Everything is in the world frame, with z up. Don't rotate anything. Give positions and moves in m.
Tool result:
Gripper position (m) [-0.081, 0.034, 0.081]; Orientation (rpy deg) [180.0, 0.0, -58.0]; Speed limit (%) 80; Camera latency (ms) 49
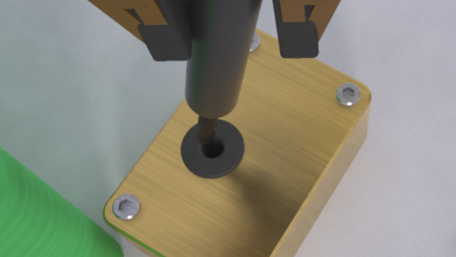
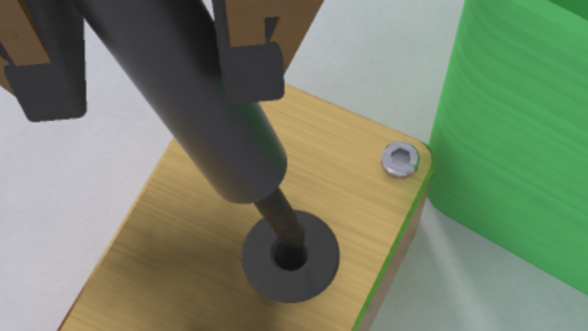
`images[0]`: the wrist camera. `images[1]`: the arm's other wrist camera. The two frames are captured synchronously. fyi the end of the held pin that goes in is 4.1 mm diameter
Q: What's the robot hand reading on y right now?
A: 0.034 m
